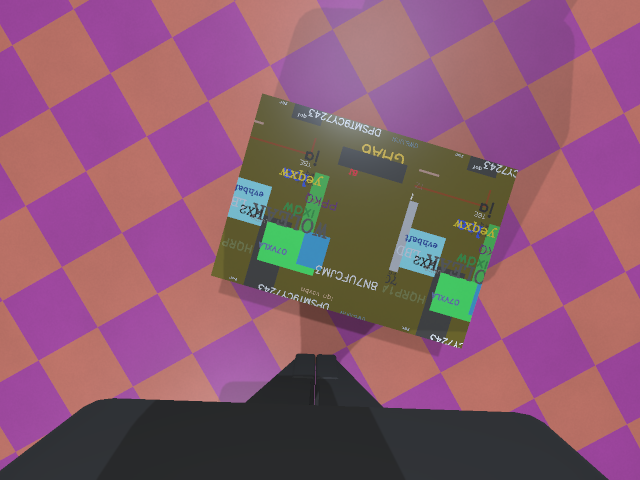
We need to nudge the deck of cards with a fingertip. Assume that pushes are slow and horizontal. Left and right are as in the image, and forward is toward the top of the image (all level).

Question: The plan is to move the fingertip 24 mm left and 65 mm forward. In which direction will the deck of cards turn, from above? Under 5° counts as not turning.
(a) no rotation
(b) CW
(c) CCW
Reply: b

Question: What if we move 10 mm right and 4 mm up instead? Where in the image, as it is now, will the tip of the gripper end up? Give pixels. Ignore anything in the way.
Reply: (339, 373)

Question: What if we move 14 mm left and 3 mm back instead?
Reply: (281, 376)

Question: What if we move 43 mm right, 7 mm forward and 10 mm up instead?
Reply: (424, 361)
